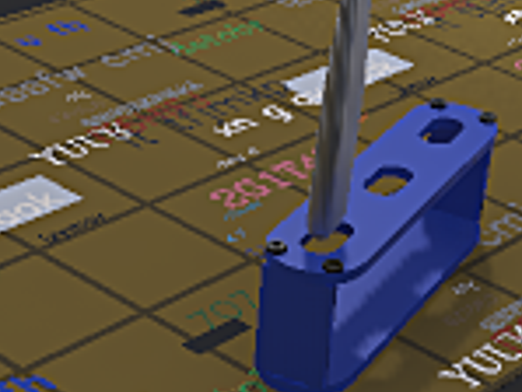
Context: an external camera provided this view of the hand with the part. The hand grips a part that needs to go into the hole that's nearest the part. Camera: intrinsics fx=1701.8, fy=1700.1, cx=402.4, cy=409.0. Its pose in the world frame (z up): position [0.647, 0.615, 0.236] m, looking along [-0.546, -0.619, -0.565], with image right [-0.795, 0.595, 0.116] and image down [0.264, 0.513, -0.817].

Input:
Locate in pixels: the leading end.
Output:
(324, 231)
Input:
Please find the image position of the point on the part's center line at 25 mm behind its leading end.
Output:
(335, 150)
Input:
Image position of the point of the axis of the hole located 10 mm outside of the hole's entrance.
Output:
(330, 202)
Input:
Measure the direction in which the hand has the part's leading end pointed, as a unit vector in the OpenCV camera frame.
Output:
[-0.14, 0.76, 0.63]
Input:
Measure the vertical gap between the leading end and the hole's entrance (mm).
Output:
1
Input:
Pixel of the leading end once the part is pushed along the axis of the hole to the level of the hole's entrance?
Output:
(324, 233)
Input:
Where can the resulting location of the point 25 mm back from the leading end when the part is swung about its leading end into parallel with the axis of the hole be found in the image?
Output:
(333, 145)
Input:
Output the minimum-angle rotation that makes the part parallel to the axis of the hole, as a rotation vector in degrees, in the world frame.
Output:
[5, -2, 0]
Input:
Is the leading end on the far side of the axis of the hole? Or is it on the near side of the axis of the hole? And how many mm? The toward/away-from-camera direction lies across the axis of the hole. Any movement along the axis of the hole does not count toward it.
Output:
2 mm to the far side
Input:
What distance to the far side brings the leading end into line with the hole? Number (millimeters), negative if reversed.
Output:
-2
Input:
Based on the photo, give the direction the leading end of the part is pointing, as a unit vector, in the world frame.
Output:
[-0.03, -0.09, -1.00]
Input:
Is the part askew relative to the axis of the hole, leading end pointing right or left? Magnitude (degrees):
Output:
1° left
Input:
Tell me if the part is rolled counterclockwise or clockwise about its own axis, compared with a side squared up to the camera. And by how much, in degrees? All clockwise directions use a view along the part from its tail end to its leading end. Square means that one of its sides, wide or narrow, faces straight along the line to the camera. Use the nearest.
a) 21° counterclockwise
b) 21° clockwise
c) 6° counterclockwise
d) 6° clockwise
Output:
b
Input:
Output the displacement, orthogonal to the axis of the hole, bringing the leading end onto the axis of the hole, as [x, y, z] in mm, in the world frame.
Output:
[0.4, 1.8, 0.0]
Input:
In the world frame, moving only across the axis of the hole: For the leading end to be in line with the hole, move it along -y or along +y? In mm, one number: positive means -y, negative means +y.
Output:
-2
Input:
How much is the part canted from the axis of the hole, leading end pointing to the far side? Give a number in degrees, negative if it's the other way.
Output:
5
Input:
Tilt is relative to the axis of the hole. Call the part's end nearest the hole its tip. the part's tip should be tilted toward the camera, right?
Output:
yes
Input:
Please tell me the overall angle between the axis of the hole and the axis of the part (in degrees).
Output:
5
